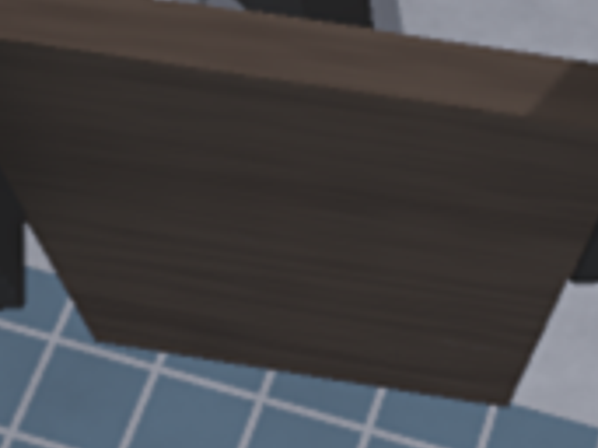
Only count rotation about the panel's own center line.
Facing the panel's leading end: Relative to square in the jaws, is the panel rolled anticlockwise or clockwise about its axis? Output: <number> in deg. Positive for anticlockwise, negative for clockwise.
12
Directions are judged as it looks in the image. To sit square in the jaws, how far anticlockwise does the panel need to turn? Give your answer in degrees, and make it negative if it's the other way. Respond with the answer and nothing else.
12
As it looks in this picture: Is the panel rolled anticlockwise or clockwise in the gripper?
clockwise
